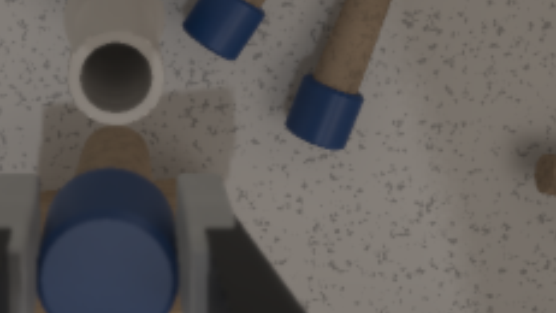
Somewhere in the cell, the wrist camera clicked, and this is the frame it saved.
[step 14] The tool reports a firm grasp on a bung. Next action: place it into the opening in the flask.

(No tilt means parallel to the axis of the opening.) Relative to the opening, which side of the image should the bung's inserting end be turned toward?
Left

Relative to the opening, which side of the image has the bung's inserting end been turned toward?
Right
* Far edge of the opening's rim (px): (117, 113)
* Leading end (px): (115, 157)
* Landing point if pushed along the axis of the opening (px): (114, 115)
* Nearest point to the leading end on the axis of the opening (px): (117, 114)
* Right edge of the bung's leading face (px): (149, 156)
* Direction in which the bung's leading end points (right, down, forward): [0.03, -0.18, 0.98]
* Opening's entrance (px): (116, 77)

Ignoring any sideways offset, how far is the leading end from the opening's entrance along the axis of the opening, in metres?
Unclear from nearly end-on: roughly 0.0080 to 0.0290 m. A side view would help.
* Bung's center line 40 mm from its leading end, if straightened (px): (117, 254)

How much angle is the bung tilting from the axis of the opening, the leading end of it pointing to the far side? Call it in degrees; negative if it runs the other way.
-0.8

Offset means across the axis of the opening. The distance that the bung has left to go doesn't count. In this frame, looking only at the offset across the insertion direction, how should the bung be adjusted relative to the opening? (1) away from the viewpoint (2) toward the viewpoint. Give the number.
2

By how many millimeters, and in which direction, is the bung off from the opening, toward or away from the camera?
7.6 mm away from the camera
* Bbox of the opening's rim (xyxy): [79, 42, 152, 112]
